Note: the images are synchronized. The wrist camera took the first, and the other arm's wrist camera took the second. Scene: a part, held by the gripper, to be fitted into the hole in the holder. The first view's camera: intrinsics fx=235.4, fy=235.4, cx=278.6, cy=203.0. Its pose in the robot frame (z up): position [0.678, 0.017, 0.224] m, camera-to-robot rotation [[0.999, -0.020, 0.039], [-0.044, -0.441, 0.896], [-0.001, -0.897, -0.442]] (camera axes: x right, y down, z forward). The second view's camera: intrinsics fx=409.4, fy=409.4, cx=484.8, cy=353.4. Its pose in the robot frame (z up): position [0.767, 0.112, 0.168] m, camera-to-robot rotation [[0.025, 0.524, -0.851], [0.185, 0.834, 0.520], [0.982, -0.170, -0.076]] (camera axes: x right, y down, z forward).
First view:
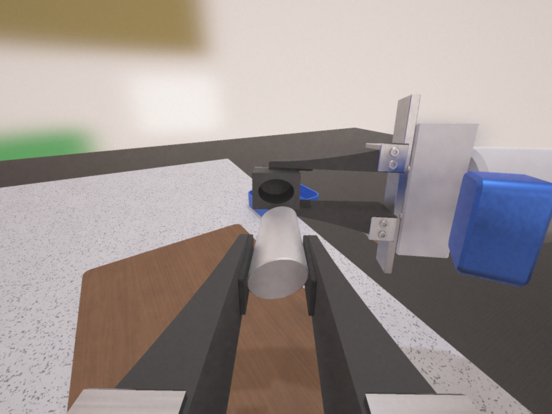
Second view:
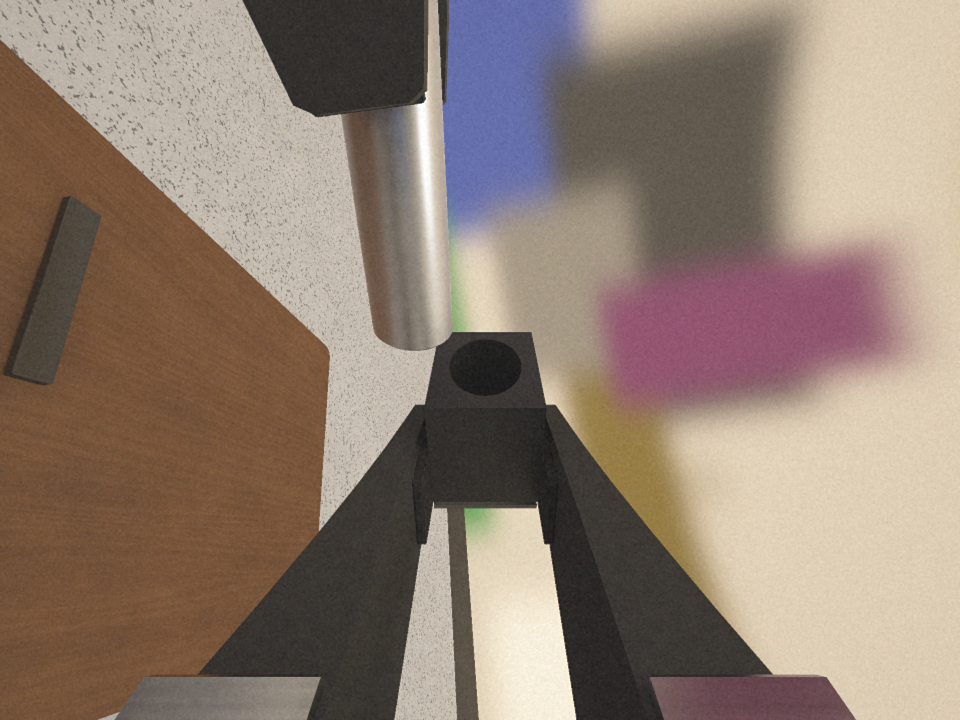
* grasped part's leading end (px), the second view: (412, 326)
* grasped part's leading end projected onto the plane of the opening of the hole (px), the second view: (417, 367)
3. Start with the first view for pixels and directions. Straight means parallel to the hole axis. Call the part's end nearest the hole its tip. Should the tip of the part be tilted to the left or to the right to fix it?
The tip should be tilted to the left.
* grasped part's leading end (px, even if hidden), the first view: (278, 219)
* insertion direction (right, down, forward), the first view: [-0.04, -0.27, 0.96]
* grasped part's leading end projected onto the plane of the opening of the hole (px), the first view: (277, 214)
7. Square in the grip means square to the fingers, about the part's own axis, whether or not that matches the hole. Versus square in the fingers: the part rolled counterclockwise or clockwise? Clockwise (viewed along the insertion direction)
counterclockwise
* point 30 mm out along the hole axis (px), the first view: (277, 203)
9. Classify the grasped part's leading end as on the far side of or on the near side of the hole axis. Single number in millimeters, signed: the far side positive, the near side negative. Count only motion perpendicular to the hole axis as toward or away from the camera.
+16.5
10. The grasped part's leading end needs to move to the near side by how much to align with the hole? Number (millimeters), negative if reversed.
+16.5
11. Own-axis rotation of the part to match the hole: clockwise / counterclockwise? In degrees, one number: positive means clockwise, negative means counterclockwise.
+20.7
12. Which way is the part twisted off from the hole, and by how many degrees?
Counterclockwise, 20.7°
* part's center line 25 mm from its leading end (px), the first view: (278, 234)
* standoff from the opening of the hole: 11.1 mm
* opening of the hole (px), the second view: (485, 364)
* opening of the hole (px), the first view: (276, 191)
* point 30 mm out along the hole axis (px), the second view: (485, 242)
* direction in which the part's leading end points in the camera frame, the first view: [0.00, -0.27, 0.96]
